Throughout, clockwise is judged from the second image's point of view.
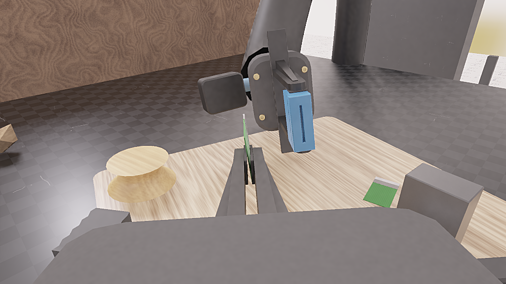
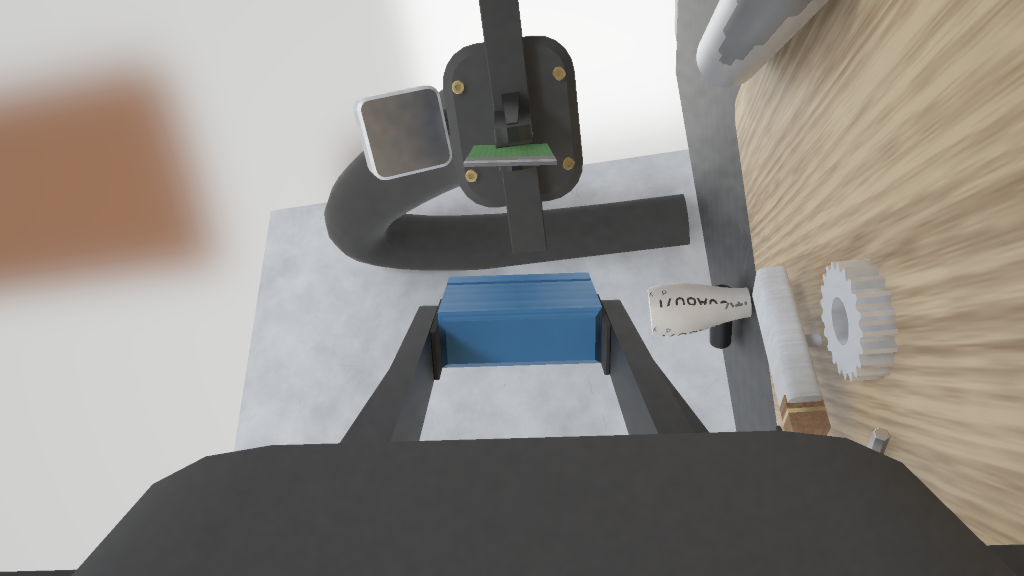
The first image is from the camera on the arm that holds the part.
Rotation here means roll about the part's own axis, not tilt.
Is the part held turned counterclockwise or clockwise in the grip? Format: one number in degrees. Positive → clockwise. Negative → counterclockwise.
+6
